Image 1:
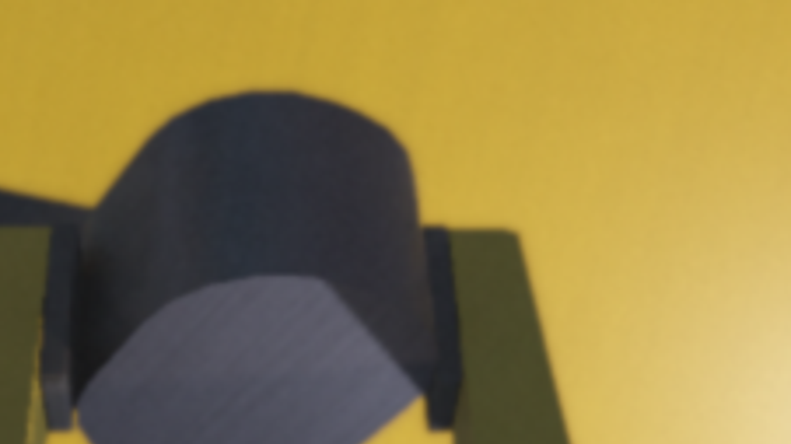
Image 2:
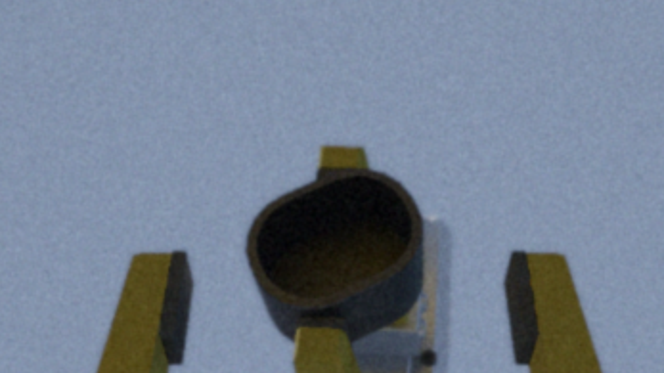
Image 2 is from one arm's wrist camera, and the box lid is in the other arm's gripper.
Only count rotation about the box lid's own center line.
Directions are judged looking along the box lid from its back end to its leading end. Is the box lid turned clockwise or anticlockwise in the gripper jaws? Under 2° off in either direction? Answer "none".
Clockwise
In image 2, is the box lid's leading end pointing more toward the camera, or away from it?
Toward
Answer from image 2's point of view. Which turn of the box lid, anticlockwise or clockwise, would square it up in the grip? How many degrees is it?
30° clockwise
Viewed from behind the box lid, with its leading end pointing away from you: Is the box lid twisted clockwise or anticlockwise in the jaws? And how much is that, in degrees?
30° clockwise
